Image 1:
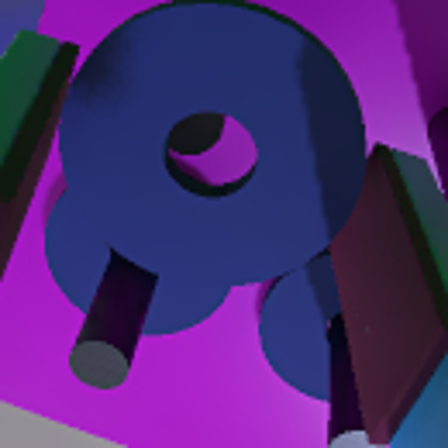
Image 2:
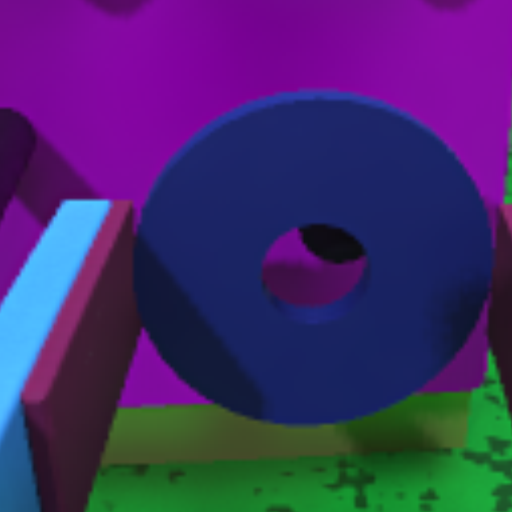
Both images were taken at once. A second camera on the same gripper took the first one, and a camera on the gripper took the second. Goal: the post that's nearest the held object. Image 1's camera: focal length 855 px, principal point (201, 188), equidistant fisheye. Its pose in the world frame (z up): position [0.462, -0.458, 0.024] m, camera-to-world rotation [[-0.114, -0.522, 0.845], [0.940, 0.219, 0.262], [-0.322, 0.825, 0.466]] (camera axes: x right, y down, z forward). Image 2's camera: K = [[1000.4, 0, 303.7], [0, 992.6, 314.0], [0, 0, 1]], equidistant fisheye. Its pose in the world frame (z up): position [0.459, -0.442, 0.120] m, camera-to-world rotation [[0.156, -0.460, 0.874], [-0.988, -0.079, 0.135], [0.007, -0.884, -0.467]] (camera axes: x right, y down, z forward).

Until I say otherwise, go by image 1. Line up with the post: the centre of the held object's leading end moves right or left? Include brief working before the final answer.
Leading end at (213, 143), post at (186, 121)
Gap along the axis ≈ 7.0 mm
Pushed straight on, it lands at (218, 123)
Its miss has a component of 31.1 px right
Scale that way ≈ 7.0 px/mm
Offset = 31.1 / 7.0 = 4.4 mm
Answer: Left
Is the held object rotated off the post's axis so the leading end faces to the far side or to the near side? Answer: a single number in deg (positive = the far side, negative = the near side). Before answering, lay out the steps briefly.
If it were straight, the held object would be seen about 25° from end-on
It's seen about 25° from end-on
Its rear end leans 25 - 25 = 0°
Answer: 0
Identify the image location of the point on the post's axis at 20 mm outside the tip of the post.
(163, 183)
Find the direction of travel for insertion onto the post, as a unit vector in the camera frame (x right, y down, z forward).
[0.13, -0.45, 0.88]
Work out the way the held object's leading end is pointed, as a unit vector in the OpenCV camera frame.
[0.13, -0.45, 0.88]
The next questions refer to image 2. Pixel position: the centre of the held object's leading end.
(312, 259)
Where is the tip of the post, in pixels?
(342, 223)
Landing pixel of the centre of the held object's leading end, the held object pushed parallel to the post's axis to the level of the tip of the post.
(306, 236)
